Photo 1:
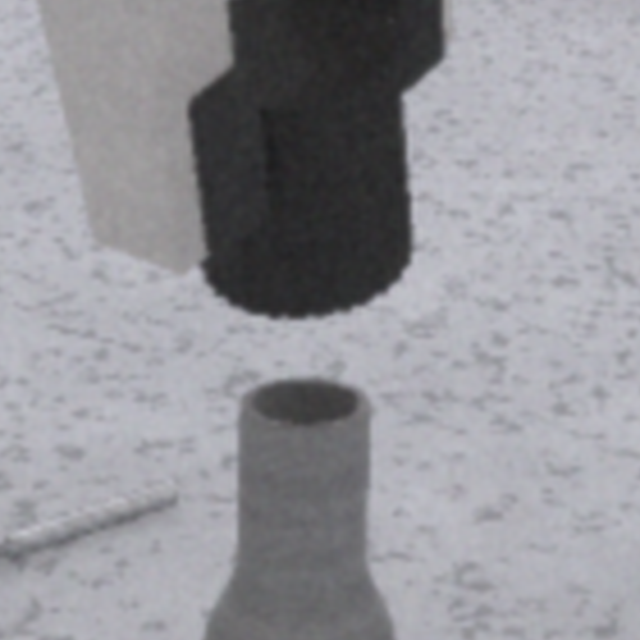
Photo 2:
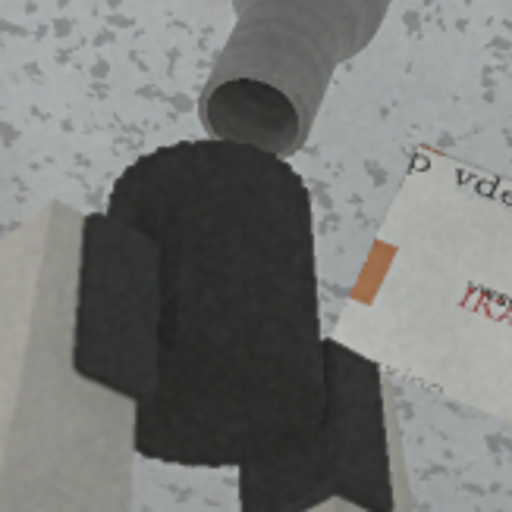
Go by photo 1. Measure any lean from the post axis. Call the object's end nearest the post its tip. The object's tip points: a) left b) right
b
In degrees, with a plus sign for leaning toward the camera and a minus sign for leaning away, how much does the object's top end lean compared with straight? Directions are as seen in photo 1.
+18°
